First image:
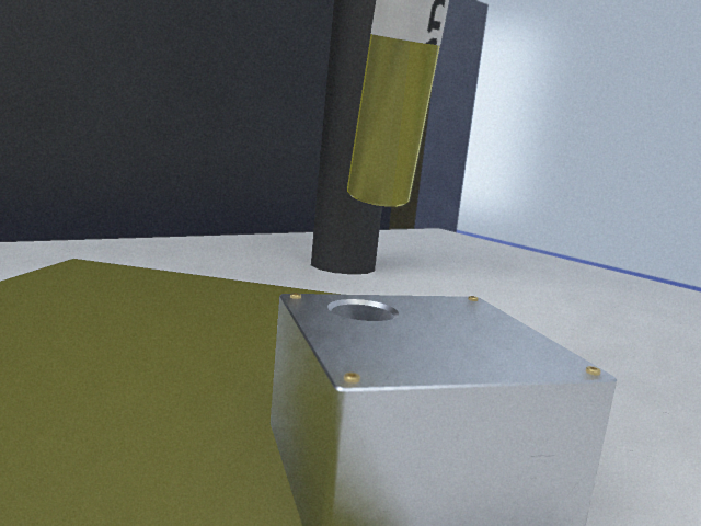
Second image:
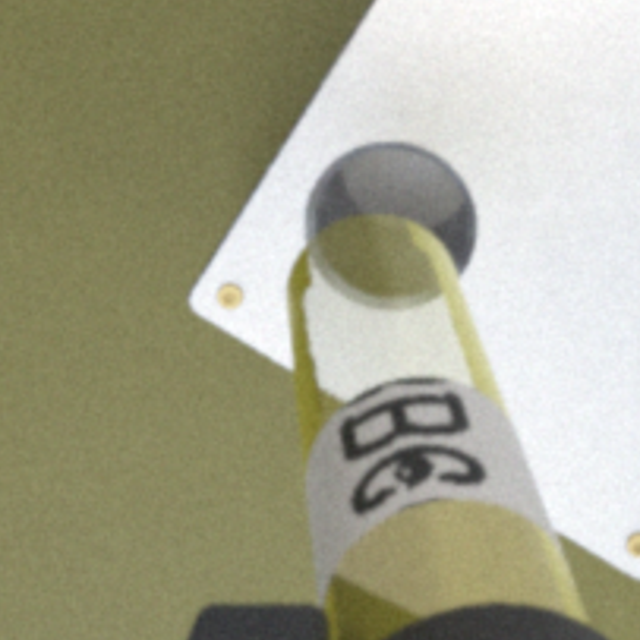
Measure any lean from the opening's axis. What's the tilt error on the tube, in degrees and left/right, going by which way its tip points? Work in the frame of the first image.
4° left
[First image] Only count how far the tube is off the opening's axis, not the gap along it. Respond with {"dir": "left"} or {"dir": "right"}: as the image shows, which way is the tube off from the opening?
{"dir": "right"}
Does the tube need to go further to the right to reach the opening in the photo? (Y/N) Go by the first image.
N
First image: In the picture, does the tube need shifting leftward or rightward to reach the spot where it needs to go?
It needs shifting leftward.
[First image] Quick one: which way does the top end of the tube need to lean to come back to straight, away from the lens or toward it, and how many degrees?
Away from the lens, 10°
